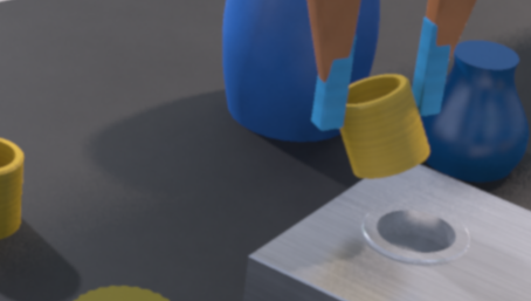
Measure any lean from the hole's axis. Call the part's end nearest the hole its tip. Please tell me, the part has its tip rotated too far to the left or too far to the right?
Too far to the right.
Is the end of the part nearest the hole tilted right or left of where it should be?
right
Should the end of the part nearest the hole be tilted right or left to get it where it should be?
left
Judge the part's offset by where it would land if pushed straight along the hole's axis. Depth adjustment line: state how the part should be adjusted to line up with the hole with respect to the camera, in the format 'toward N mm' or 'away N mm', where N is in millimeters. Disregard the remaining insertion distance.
toward 11.0 mm
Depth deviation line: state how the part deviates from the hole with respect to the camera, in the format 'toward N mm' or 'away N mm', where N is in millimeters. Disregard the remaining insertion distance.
away 11.0 mm
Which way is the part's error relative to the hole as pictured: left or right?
Left
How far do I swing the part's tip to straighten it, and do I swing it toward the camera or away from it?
4°, away from the camera
